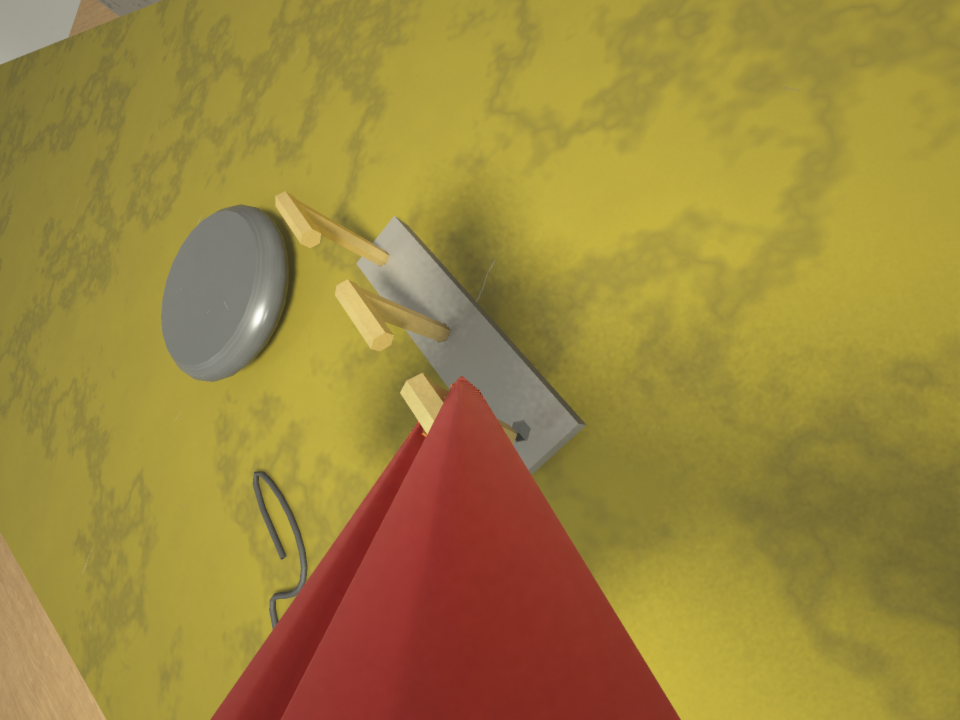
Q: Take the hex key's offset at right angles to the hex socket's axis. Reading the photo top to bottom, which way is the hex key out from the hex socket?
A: Toward the bottom

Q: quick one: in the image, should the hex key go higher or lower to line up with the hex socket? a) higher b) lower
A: a

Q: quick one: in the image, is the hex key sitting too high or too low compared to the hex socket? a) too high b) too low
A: b

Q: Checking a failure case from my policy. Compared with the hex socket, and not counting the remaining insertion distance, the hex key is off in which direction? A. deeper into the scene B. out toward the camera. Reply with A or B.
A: A

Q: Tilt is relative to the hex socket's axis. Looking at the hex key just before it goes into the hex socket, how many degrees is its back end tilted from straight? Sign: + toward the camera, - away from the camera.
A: +7°

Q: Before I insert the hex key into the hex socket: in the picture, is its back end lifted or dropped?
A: Lifted

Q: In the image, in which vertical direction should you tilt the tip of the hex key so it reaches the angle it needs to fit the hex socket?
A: Up
